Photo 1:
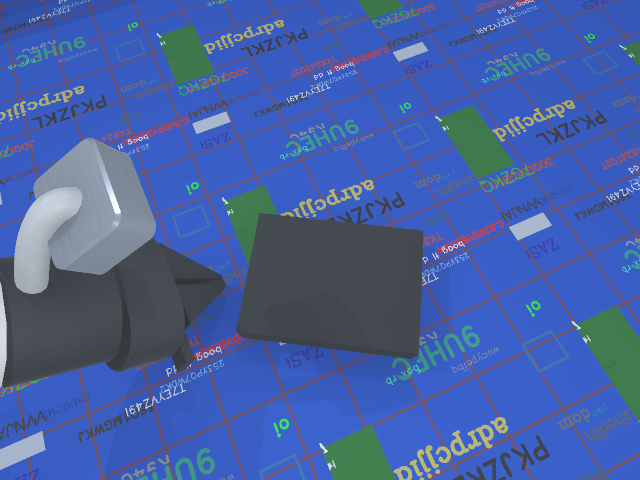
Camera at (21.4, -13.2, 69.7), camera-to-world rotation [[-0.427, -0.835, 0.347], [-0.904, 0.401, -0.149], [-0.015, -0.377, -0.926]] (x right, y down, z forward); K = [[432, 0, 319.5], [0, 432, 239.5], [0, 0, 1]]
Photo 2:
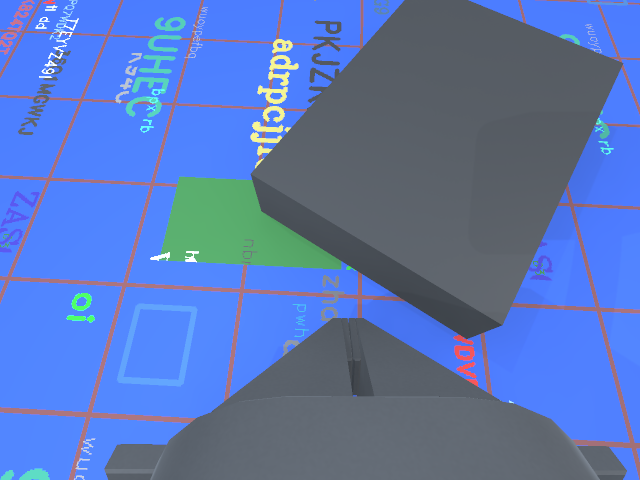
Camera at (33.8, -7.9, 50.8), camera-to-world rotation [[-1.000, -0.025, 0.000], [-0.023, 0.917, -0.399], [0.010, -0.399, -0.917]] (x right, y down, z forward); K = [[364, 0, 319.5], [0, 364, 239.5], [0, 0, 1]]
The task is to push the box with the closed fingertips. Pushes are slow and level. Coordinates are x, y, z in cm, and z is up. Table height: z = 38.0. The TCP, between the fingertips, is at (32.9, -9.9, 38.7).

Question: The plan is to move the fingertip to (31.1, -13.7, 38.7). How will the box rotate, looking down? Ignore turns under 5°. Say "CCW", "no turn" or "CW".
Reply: no turn

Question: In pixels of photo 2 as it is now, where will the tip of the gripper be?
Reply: (393, 230)
